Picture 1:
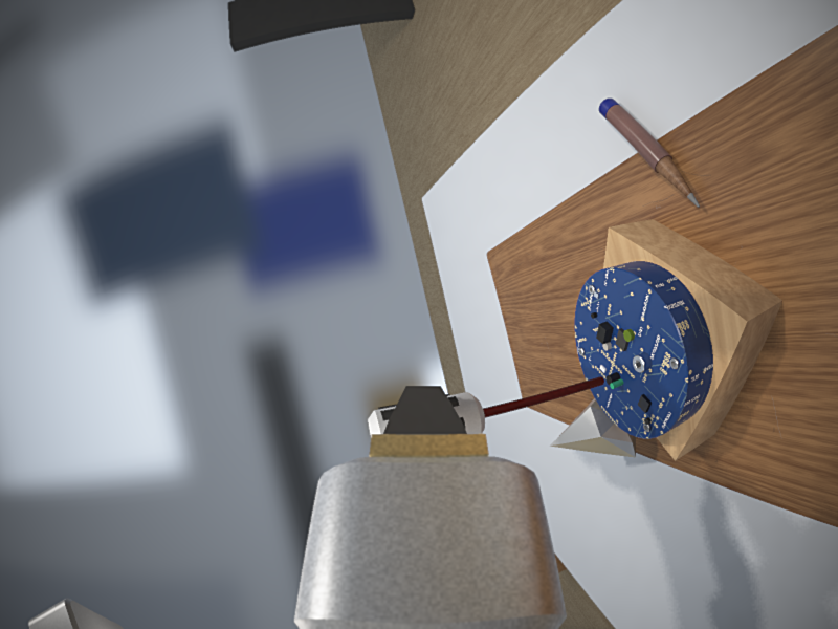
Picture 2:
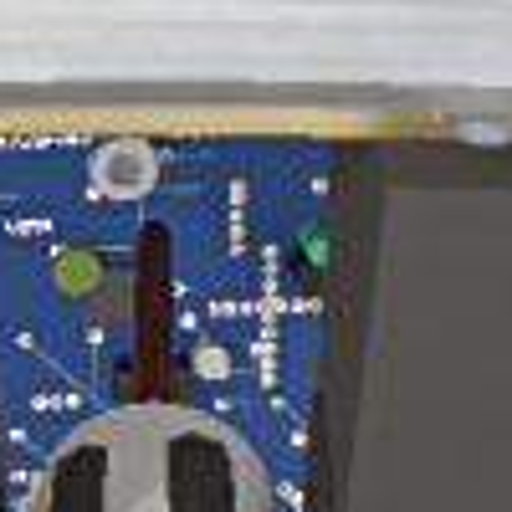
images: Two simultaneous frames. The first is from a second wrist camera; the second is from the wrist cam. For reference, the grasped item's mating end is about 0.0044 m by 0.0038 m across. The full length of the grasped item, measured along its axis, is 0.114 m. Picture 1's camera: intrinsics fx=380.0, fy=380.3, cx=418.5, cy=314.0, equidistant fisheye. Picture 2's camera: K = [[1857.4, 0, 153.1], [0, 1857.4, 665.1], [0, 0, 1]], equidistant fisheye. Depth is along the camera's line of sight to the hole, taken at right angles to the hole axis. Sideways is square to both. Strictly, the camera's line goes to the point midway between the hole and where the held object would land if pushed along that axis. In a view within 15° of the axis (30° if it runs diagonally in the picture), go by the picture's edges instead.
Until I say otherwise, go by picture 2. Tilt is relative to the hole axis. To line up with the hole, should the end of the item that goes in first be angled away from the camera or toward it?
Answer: toward

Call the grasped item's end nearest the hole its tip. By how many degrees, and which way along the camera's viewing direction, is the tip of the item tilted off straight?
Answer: 3° away from the camera

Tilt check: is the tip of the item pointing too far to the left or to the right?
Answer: right
